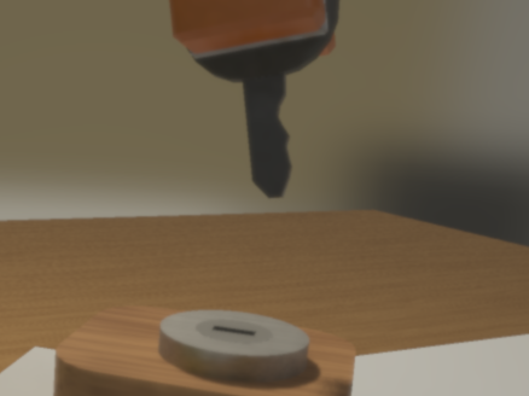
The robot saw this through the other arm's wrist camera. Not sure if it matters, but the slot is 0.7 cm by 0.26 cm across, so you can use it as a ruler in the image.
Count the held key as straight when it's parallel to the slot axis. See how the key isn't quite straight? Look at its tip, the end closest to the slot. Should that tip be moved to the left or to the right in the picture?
Left
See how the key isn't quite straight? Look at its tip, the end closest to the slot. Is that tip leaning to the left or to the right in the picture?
Right
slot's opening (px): x=233, y=331
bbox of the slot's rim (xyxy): [211, 325, 256, 336]
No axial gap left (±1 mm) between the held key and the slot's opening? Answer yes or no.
no
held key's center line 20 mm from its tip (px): x=263, y=71
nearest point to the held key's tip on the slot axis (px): x=248, y=196
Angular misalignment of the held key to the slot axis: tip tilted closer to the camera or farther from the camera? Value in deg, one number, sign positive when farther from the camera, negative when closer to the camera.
-10.4
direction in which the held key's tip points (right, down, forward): [0.11, 0.99, 0.06]
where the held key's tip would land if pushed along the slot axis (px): x=260, y=331
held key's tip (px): x=276, y=197
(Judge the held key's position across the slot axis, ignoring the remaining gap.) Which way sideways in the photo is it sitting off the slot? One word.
right
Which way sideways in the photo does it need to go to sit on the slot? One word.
left
